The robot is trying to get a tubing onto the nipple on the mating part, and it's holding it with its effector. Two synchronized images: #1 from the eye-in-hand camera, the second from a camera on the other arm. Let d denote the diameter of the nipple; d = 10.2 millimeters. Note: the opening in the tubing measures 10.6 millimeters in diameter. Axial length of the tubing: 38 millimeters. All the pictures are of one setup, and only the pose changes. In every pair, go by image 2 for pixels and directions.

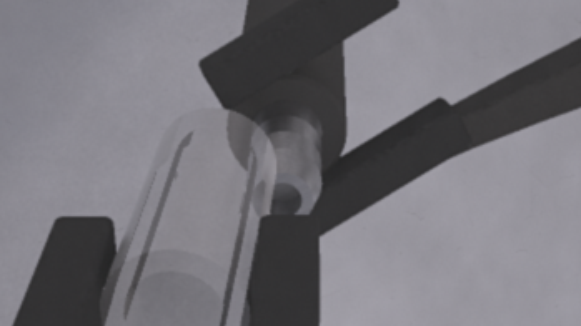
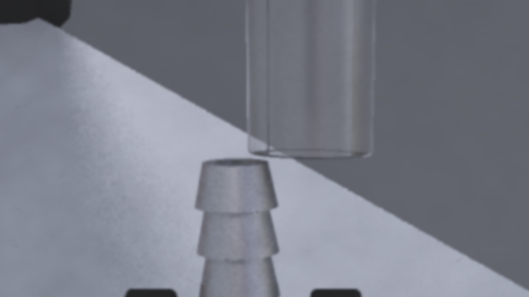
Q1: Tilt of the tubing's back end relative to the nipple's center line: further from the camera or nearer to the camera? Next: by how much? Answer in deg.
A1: further, 2°
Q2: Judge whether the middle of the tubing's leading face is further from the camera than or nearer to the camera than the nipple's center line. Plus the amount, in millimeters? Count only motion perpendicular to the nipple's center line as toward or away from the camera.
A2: further, 4.1 mm
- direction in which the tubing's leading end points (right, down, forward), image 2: [-0.02, 0.97, 0.25]
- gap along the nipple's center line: 0.4 mm

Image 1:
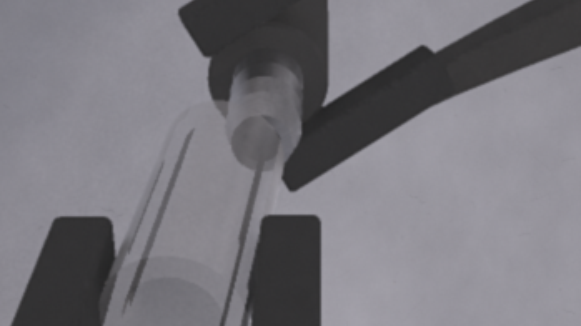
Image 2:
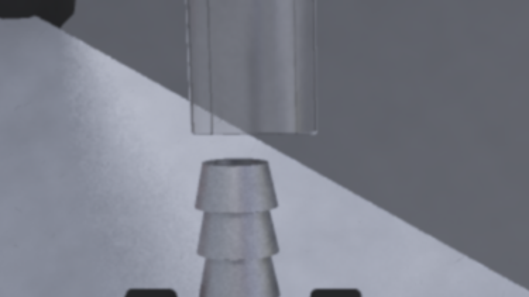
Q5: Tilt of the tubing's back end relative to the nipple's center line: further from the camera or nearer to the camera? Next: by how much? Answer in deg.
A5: further, 5°
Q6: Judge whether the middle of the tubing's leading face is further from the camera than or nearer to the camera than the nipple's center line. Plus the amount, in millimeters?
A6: further, 4.1 mm
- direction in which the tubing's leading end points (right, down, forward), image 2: [0.01, 0.98, 0.20]
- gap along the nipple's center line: 2.9 mm
